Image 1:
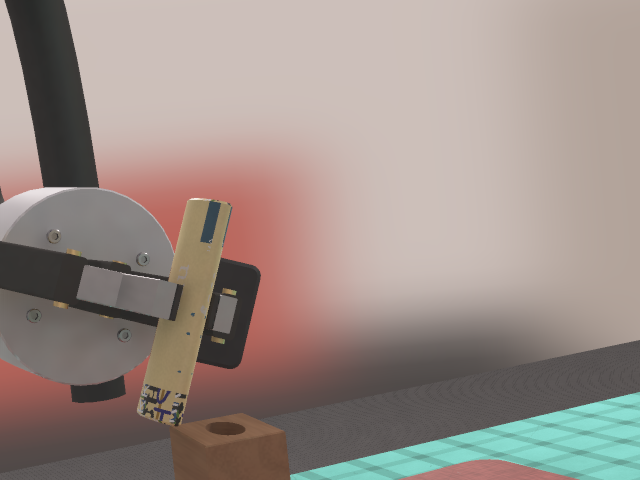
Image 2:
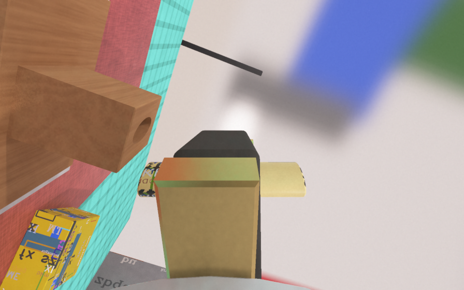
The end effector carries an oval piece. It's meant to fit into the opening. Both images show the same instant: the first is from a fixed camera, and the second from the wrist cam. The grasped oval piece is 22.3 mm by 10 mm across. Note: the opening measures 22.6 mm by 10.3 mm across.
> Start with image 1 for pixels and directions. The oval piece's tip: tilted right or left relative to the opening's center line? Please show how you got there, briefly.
Tip at [157, 419]
50 mm back along its center line: [198, 251]
If it were straight, that would be at [138, 248]
The difference has a component of 58.5 px right
At about 3.47 px/mm, that's 58.5 / 3.47 = 16.9 mm
Its rear end leans asin(16.9 / 50) = 20° that way, so its tip points left
Answer: left
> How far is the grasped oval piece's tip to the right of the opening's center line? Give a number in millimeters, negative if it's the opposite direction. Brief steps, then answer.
Tip at [157, 419], opening at [225, 428]
Gap along the axis ≈ 6.4 mm
Pushed straight in, it lands at [160, 441]
Its miss has a component of 65.8 px left
Scale that way ≈ 3.43 px/mm
Offset = 65.8 / 3.43 = 19.2 mm
Answer: -19.2
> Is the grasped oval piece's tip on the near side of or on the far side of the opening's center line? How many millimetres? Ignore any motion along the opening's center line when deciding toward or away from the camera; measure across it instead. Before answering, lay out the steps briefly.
Image 1: tip at [157, 419], opening at [225, 428]
Image 2: tip at [145, 178], opening at [142, 129]
Let g be the gap along the axis, d the offset away from image 1's camera, and s the offset to the right in image 1
s ≈ -19.1 mm
In image 1 it looks 4.9 mm out along the axis: 0.98 g + 0.2 d + 0.01 s = 4.9
In image 2 it looks 7.7 mm out along the axis: 0.98 g - 0.2 d - 0.01 s = 7.7
Solving: g = 6.4 mm, d = -6.0 mm
Answer: near side, 6.0 mm
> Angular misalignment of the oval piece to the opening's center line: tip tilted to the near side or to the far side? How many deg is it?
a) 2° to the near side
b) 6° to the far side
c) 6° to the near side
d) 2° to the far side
c
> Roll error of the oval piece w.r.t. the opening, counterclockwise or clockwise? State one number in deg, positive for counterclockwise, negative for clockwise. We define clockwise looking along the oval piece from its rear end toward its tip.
10
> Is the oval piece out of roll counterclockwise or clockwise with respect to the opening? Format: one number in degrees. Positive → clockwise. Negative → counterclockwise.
-10
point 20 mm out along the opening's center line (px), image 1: [217, 361]
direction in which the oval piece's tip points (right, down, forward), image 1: [-0.22, 0.97, -0.10]
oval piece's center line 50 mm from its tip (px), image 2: [264, 178]
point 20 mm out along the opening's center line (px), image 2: [190, 146]
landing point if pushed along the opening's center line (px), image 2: [130, 173]
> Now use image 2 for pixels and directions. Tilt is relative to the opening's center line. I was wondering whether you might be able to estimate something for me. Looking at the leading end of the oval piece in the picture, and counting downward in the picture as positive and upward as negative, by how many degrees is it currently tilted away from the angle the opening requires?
+19°
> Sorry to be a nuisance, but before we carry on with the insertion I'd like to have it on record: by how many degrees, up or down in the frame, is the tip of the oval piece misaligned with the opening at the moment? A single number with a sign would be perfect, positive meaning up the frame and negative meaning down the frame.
-19°
